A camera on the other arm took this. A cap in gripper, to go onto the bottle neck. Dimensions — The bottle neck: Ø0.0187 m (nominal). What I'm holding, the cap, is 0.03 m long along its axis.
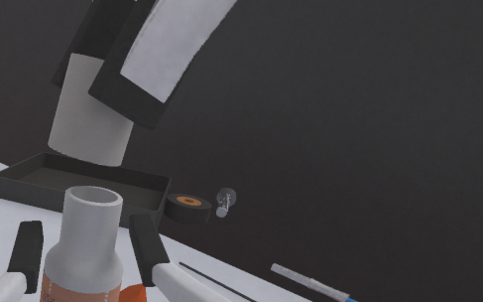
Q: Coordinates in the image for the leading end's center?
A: [84, 154]

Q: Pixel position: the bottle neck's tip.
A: [94, 194]

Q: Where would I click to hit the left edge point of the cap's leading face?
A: [48, 144]

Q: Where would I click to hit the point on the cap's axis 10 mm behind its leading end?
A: [92, 125]

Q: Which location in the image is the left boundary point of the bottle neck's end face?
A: [65, 190]

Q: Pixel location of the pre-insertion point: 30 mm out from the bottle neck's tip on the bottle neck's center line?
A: [108, 99]

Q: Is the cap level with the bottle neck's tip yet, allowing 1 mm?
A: no

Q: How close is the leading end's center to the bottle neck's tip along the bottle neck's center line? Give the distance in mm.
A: 10 mm

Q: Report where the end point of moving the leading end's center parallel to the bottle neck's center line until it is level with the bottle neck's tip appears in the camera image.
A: [80, 183]

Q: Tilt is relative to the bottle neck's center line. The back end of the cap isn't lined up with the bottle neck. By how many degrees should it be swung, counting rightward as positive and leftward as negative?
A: -8°

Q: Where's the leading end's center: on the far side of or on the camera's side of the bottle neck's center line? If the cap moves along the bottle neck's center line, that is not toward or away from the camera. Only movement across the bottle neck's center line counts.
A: far side

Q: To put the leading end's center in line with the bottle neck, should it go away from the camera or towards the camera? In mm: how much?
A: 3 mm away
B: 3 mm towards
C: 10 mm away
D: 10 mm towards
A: D

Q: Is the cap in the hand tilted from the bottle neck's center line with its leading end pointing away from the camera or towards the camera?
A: towards
